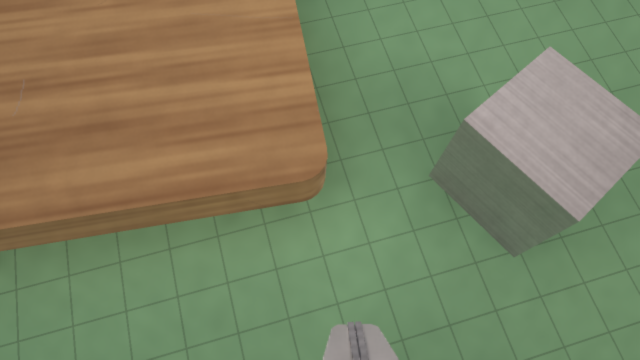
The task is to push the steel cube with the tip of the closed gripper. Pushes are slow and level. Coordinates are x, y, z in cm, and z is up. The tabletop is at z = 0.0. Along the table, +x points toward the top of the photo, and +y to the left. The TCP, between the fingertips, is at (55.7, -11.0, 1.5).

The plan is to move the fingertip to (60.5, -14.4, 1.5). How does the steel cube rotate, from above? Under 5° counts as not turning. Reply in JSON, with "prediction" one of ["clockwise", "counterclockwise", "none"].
{"prediction": "clockwise"}

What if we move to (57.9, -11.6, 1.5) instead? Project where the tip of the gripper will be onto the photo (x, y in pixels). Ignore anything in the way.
(378, 230)

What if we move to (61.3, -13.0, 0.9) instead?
(419, 114)

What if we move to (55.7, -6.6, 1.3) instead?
(139, 337)

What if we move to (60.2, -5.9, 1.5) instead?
(136, 137)
